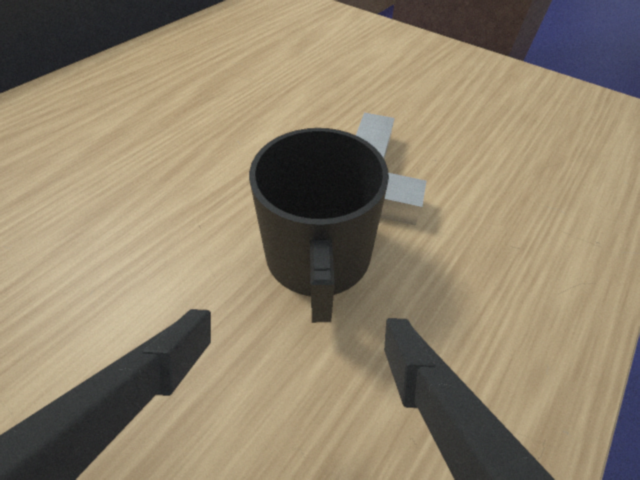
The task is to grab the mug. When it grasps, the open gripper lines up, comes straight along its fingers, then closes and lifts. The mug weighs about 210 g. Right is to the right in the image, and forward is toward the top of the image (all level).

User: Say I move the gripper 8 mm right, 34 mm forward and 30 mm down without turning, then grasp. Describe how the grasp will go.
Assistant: It's held firmly, and lifts cleanly.
